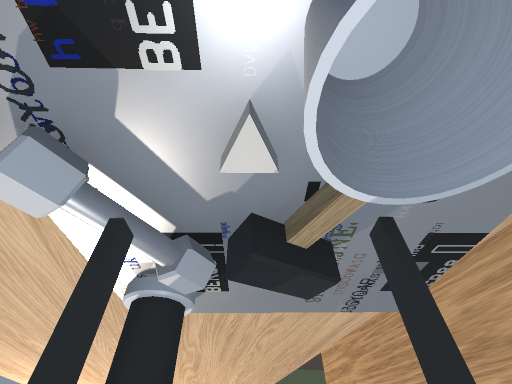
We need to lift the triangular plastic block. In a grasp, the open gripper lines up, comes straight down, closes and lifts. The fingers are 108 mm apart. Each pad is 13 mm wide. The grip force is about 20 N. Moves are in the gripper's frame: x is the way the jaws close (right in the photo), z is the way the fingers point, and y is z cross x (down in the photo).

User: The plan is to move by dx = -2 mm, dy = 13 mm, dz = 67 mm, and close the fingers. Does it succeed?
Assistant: Yes

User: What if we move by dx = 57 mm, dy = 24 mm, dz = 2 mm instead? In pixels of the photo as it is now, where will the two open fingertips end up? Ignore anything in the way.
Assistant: (259, 249) and (464, 248)

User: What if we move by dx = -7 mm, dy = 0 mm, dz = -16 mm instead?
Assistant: (100, 255) and (368, 254)
